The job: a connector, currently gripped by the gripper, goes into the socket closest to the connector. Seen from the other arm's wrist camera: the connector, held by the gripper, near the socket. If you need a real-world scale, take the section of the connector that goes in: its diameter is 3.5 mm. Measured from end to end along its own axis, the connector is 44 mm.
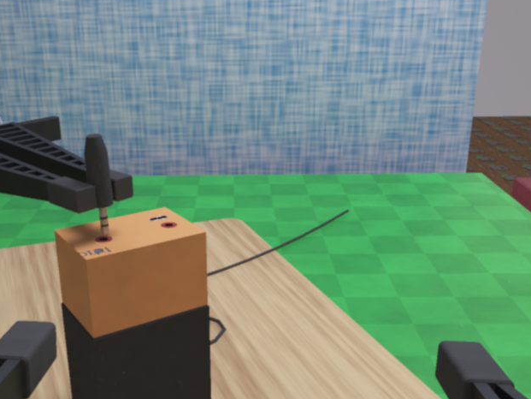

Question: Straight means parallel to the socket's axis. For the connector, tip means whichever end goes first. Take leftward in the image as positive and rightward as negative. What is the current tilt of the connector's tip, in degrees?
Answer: -2°

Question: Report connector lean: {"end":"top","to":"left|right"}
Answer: {"end":"top","to":"left"}

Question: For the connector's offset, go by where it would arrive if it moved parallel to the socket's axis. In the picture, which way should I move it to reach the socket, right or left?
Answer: left

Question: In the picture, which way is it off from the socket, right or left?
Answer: right

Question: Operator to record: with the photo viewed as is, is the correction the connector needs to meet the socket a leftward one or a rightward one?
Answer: Leftward
